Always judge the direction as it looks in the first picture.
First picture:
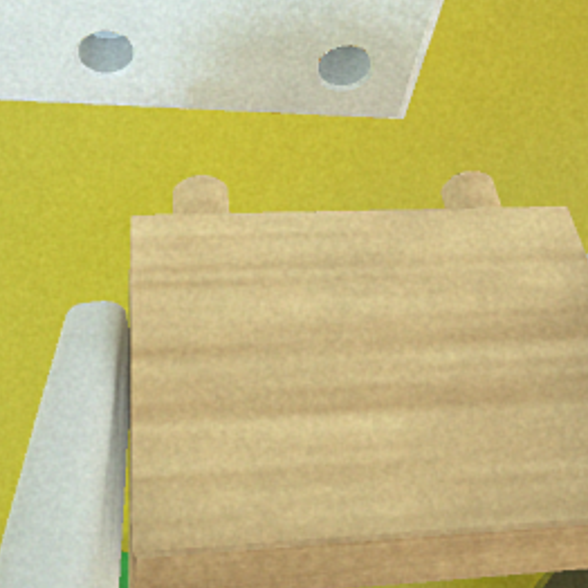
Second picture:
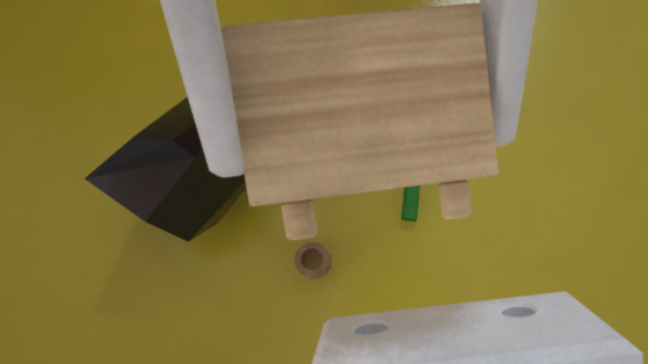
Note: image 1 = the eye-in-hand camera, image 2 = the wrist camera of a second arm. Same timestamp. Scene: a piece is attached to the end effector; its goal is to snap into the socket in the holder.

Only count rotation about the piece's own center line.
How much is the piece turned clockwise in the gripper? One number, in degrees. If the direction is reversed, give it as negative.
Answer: +8.2

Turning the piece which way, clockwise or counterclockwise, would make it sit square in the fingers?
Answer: counterclockwise
